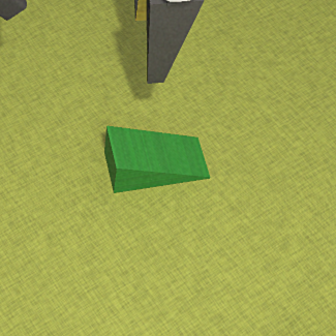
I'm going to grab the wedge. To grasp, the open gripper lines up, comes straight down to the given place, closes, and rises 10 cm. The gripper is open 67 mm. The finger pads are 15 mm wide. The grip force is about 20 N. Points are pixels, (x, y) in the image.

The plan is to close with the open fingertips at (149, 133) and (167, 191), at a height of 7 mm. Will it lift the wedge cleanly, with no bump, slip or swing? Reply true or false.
true
